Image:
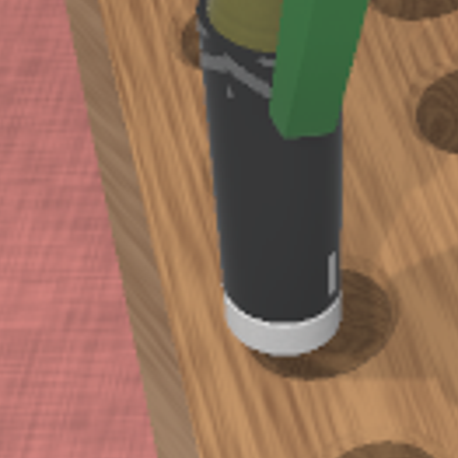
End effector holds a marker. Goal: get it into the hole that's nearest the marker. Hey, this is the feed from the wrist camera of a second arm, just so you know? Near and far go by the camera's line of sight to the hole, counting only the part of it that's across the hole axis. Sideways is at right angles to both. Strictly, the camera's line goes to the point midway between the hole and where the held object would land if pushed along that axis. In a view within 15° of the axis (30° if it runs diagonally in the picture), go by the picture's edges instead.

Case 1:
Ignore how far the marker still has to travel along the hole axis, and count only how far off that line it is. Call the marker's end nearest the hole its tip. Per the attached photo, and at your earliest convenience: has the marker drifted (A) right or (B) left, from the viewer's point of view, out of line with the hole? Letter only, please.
B
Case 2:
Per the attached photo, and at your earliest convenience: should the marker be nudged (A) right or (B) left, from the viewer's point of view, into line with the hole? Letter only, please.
A
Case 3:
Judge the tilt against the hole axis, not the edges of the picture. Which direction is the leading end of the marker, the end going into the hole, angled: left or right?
left
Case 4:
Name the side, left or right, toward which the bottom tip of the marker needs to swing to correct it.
right
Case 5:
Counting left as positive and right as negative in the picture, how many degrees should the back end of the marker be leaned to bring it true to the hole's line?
16°
